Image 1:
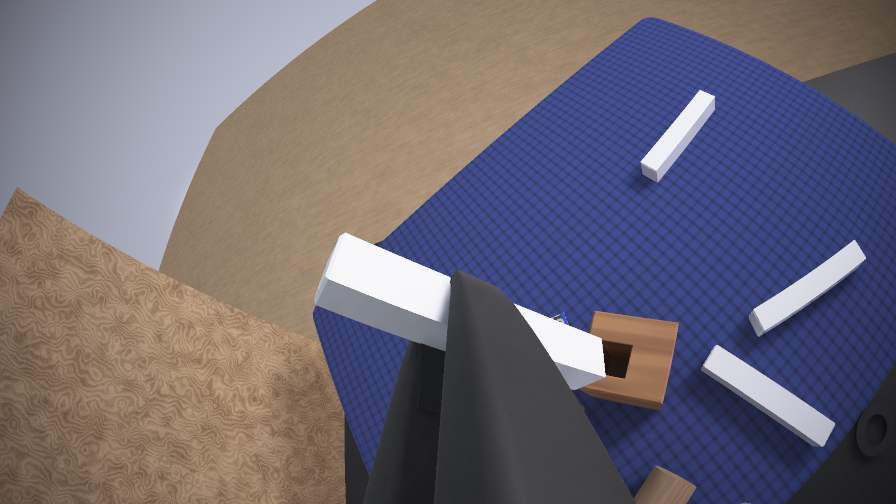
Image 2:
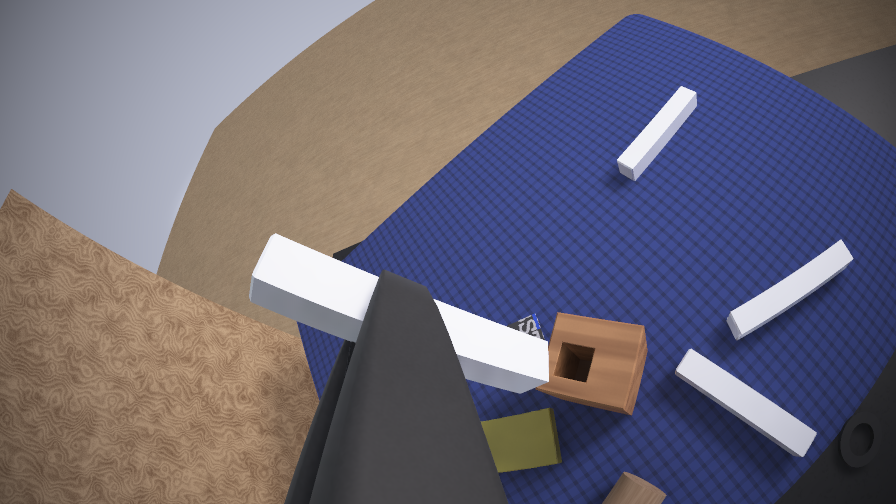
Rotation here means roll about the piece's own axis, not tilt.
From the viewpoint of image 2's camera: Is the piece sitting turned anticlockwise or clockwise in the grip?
Clockwise
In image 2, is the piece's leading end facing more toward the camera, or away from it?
Away
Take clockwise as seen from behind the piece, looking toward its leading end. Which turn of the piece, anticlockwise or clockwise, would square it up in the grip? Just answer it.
Anticlockwise
